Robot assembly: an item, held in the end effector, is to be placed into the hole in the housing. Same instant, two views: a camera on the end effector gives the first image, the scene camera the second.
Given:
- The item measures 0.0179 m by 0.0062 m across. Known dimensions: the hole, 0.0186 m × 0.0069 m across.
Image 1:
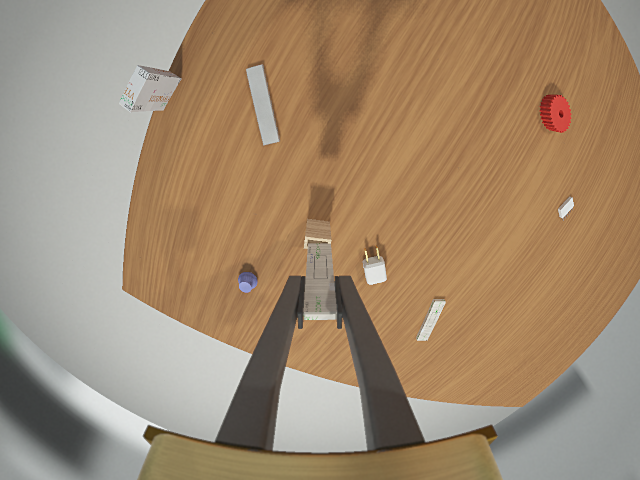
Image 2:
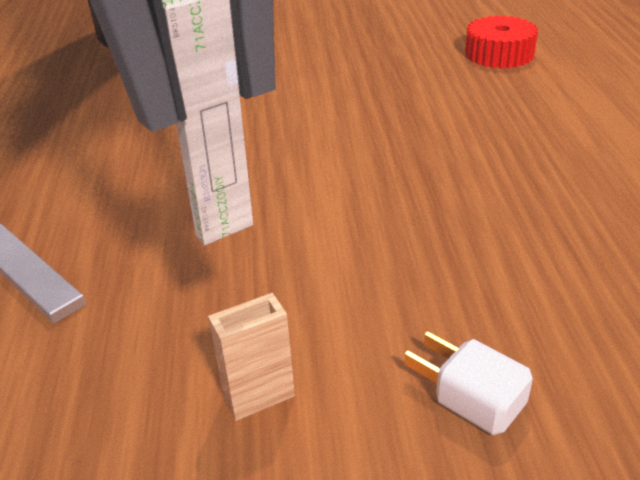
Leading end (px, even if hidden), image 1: (319, 246)
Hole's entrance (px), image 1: (317, 244)
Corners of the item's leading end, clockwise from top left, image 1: (309, 244), (329, 243), (329, 248), (309, 248)
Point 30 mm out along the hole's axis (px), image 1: (317, 261)
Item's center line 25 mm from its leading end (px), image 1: (319, 263)
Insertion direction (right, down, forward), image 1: [0.00, -0.45, 0.89]
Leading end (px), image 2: (225, 232)
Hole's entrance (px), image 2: (247, 315)
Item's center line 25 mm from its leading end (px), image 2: (216, 168)
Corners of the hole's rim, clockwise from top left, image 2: (218, 318), (268, 299), (276, 311), (225, 331)
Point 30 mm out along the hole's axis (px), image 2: (237, 246)
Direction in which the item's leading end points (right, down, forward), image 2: [0.03, 0.78, 0.63]
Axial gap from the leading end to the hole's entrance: 27.0 mm
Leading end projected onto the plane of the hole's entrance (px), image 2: (234, 293)
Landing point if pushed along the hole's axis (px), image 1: (319, 231)

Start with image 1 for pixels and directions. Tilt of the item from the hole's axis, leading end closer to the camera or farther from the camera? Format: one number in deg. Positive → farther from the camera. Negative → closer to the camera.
-1

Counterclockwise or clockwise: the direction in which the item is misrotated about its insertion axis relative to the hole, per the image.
counterclockwise

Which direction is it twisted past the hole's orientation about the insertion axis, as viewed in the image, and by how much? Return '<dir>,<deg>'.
counterclockwise,8

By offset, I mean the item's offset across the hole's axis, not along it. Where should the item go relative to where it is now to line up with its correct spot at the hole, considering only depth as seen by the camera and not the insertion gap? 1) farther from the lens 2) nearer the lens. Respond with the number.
1

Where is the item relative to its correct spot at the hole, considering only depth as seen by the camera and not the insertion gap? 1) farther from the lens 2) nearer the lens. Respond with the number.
2

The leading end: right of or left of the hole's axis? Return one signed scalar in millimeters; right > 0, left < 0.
1.7

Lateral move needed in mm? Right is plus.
-1.7 mm
